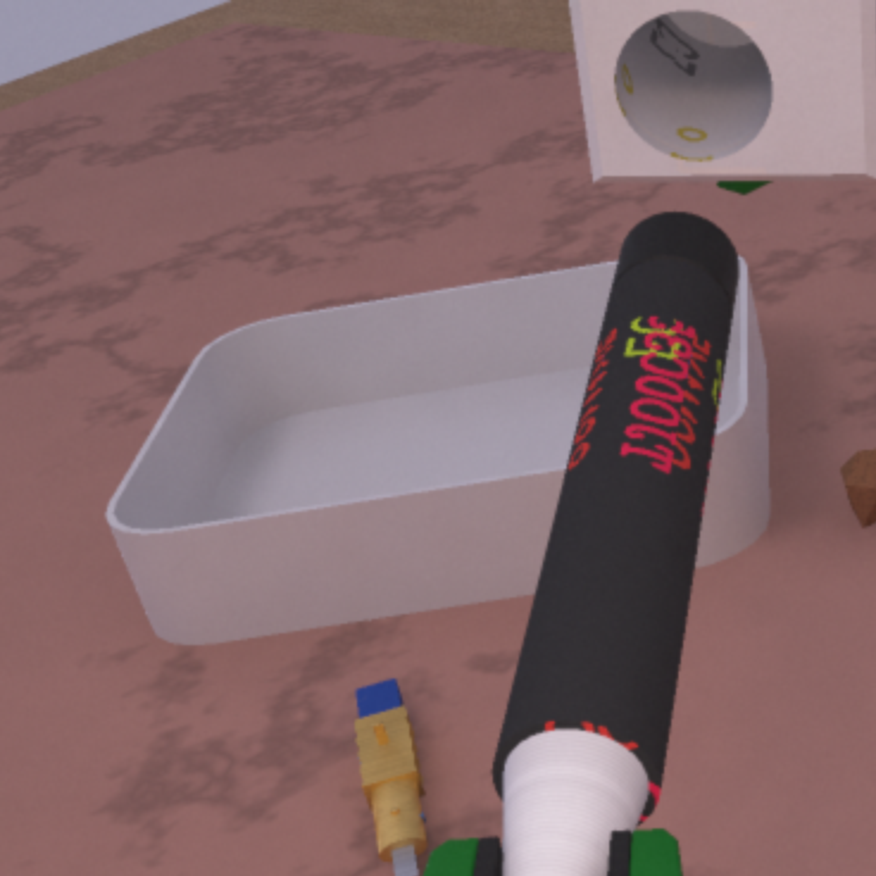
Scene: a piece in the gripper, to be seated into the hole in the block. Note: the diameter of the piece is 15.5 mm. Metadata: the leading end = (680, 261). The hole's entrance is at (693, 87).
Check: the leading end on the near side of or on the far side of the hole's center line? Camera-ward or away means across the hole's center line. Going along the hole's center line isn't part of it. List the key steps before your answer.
Leading end at (680, 261), hole at (693, 87)
Gap along the axis ≈ 15.3 mm
Pushed straight in, it lands at (694, 204)
Its miss has a component of 111.6 px to the far side
Scale that way ≈ 6.91 px/mm
Offset = 111.6 / 6.91 = 16.2 mm
Answer: Far side

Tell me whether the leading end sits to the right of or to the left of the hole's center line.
Right

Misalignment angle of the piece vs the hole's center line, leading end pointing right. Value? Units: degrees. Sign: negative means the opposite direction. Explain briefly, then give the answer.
Leading end at (680, 261)
50 mm back along its center line: (633, 494)
If it were straight, that would be at (622, 492)
The difference has a component of 11.6 px right
At about 9.26 px/mm, that's 11.6 / 9.26 = 1.3 mm
Its rear end leans asin(1.3 / 50) = 1° that way, so its leading end points left
Answer: -1
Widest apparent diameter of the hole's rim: 161 px
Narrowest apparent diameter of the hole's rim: 146 px
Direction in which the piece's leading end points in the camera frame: [0.04, -0.66, 0.75]
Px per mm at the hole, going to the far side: 7.2
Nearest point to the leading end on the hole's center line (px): (678, 141)
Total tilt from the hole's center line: 1 degree
